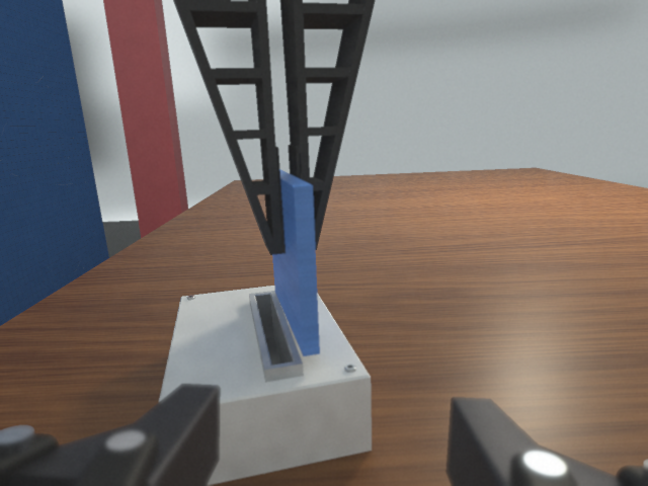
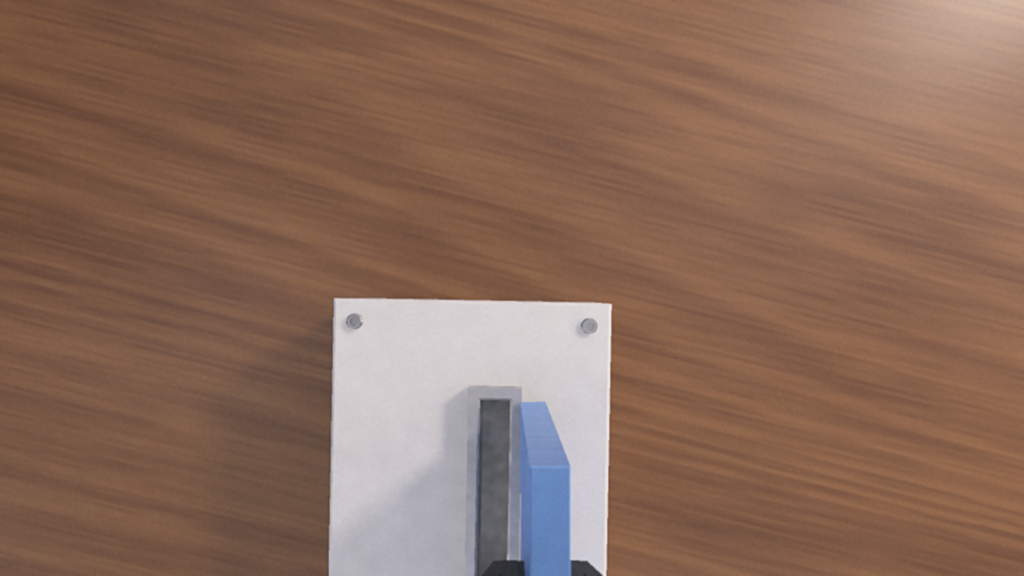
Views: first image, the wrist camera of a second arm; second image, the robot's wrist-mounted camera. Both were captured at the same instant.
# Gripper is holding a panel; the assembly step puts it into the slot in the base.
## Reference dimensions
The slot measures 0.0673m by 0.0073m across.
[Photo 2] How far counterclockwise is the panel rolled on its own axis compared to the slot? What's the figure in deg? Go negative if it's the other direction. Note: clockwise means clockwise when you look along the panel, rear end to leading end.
1
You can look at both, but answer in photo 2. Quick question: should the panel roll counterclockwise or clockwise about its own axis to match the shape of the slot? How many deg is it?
Clockwise, 1 degree
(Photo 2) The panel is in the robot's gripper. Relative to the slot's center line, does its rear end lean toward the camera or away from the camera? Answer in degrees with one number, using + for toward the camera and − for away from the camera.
0
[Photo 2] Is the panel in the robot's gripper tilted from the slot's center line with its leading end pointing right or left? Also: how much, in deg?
0 degrees
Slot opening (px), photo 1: (270, 322)
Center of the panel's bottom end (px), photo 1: (293, 318)
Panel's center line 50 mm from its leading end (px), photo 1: (286, 199)
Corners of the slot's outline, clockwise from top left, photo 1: (255, 294), (270, 293), (293, 360), (272, 364)
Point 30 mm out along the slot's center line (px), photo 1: (265, 252)
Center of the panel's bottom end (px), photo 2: (532, 540)
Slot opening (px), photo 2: (492, 541)
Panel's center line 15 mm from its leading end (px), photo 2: (536, 566)
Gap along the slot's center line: 0.0 cm
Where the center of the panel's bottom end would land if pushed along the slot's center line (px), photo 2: (532, 539)
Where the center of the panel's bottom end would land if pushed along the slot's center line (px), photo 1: (293, 318)
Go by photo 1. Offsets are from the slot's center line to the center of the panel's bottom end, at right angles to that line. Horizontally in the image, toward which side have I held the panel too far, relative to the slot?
The right.
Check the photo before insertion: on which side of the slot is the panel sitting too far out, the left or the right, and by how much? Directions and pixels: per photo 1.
The right, 10 mm
